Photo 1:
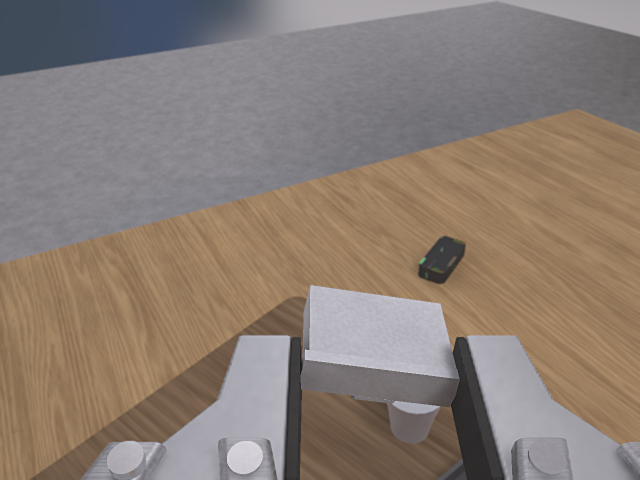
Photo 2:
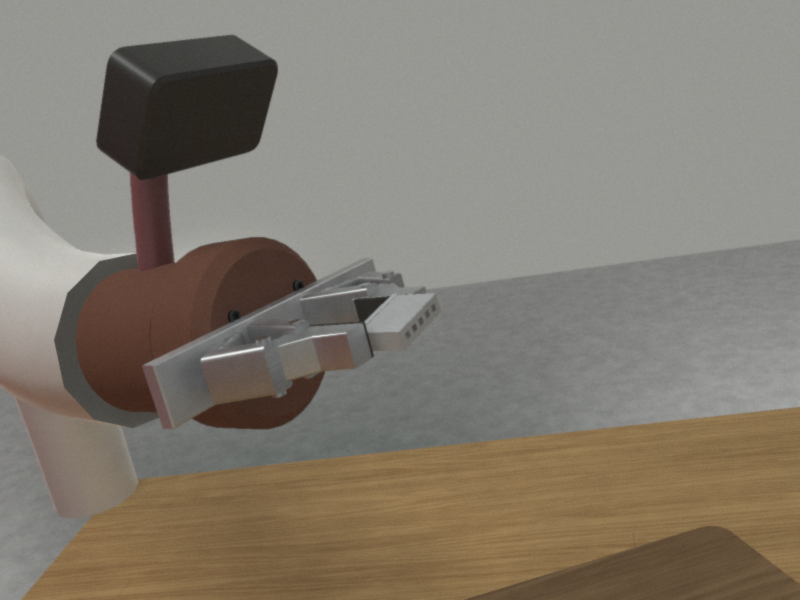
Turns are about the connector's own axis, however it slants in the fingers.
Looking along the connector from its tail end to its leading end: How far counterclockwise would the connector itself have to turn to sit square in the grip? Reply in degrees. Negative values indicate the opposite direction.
11
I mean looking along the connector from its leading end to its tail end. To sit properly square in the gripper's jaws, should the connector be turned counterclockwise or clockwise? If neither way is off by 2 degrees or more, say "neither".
clockwise
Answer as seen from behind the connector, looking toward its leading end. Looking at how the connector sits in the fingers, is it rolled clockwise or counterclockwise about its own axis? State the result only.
clockwise
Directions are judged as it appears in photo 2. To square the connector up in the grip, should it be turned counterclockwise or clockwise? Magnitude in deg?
clockwise, 11 degrees
